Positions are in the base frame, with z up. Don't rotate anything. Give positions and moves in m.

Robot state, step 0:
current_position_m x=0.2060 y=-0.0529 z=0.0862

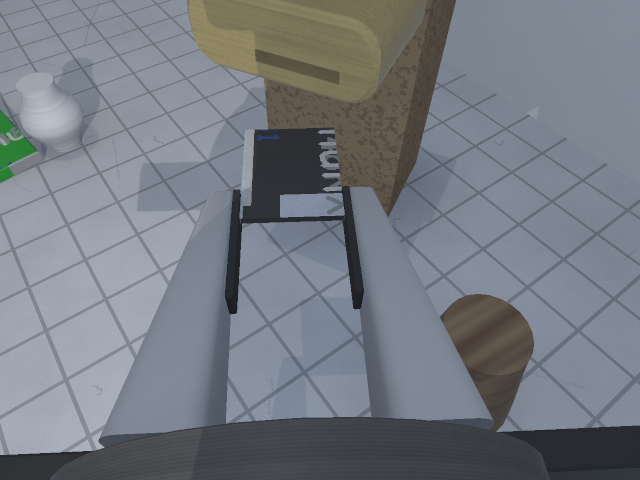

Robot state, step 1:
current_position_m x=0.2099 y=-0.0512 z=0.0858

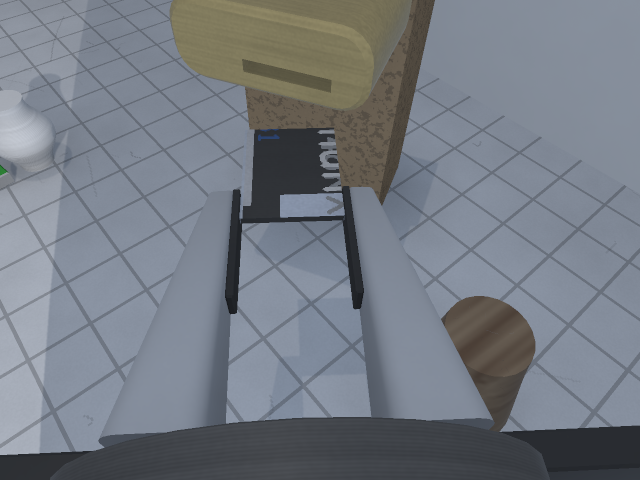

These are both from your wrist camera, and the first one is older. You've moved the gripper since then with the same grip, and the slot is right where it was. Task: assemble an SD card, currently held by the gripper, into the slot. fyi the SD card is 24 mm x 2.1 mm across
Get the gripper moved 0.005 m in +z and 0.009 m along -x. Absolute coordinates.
x=0.2009 y=-0.0512 z=0.0908
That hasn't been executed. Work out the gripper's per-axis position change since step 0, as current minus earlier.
x=0.0039 y=0.0017 z=-0.0004
